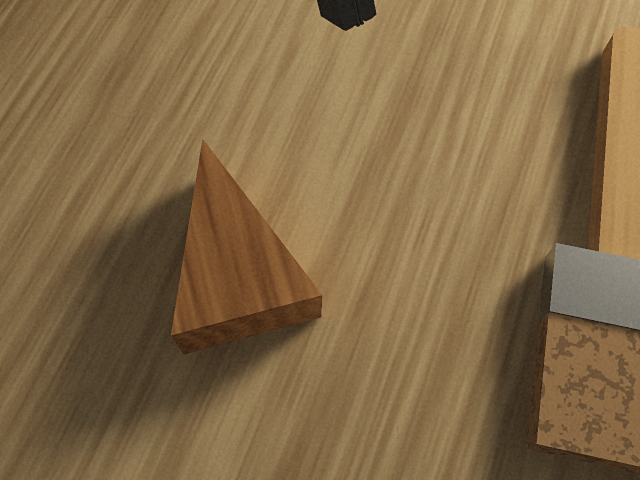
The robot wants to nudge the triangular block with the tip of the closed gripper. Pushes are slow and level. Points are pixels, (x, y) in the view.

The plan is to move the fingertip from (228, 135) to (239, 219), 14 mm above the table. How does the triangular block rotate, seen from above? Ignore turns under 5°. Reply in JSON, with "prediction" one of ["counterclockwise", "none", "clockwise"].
{"prediction": "counterclockwise"}
